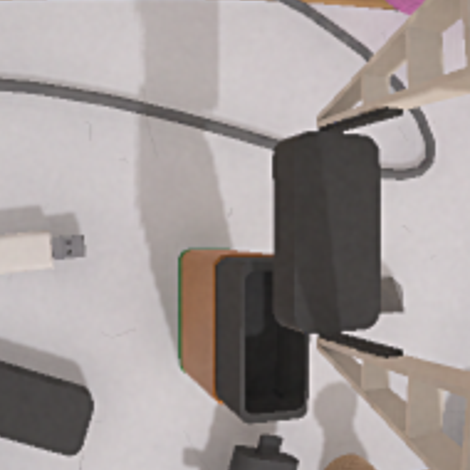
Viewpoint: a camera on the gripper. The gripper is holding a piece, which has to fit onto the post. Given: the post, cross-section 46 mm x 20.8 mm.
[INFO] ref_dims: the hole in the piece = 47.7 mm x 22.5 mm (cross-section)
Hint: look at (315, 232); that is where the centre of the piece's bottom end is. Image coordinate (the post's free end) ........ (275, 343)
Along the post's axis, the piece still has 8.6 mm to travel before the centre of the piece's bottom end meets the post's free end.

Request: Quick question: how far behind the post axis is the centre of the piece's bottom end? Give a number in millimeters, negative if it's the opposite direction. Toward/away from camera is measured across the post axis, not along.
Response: 1
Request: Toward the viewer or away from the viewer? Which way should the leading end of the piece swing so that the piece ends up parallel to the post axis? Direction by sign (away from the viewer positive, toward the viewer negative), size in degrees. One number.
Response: 3
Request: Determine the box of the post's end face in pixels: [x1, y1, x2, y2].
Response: [240, 260, 310, 424]
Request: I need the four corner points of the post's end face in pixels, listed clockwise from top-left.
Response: (240, 261), (310, 260), (308, 417), (240, 424)
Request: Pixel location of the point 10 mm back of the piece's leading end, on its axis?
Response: (333, 232)
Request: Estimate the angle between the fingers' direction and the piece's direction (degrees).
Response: 0
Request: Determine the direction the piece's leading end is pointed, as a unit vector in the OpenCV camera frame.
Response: [-0.33, 0.00, 0.94]
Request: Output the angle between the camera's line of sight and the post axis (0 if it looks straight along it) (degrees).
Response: 23
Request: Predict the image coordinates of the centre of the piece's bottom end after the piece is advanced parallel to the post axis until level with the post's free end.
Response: (302, 232)
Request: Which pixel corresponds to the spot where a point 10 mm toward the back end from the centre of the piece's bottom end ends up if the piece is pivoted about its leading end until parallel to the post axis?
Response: (331, 232)
